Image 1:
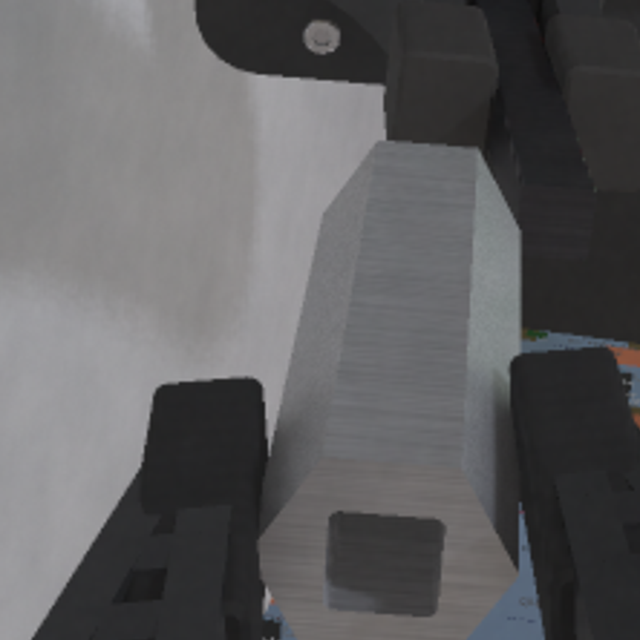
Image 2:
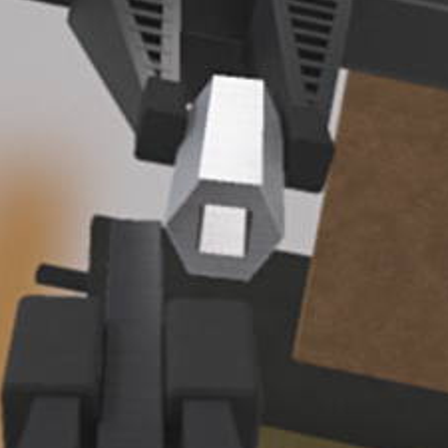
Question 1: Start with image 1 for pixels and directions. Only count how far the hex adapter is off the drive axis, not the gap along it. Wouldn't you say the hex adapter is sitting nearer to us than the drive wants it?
Yes

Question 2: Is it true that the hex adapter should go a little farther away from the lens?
Yes

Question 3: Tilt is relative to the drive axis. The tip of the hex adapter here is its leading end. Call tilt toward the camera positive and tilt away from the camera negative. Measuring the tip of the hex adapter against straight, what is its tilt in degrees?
+1.5°

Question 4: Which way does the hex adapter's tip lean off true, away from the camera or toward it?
Toward

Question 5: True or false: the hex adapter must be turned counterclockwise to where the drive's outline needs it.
False

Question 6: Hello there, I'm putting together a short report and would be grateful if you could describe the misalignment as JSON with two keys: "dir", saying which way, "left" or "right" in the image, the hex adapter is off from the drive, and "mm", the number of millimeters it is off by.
{"dir": "left", "mm": 10.5}

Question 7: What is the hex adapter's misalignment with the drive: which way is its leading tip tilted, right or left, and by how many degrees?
Right, 6.4 degrees
